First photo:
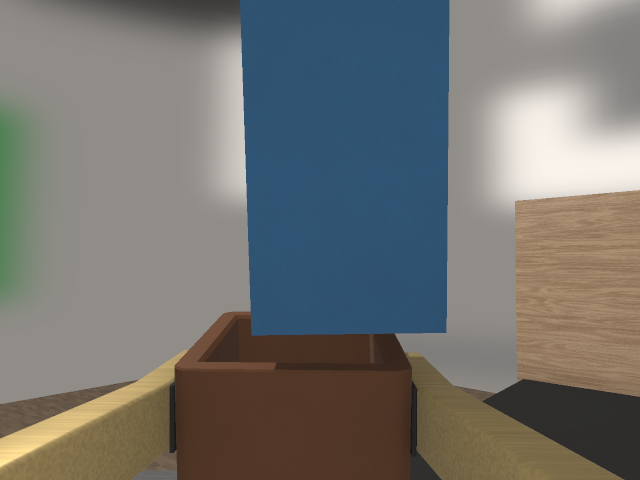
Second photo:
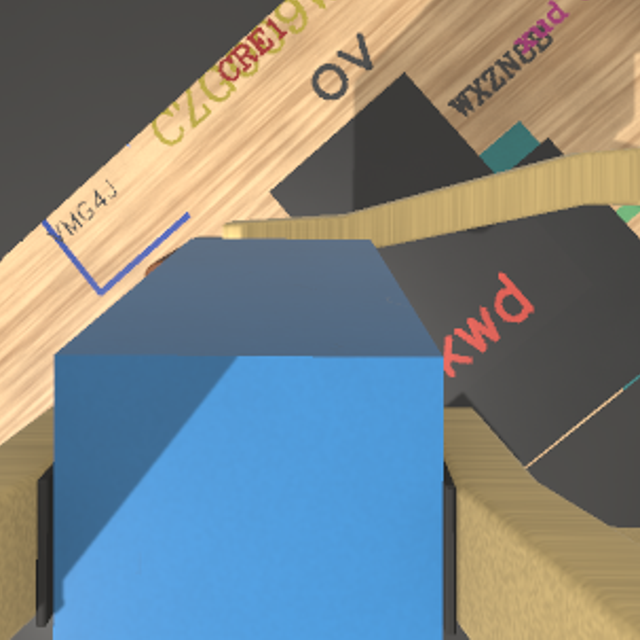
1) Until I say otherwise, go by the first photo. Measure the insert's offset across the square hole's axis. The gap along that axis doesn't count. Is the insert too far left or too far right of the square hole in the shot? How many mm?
Right, 11.8 mm

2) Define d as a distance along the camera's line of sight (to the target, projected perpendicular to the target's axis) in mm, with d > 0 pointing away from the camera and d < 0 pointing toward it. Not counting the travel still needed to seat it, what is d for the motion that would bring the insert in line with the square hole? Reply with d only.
6.5
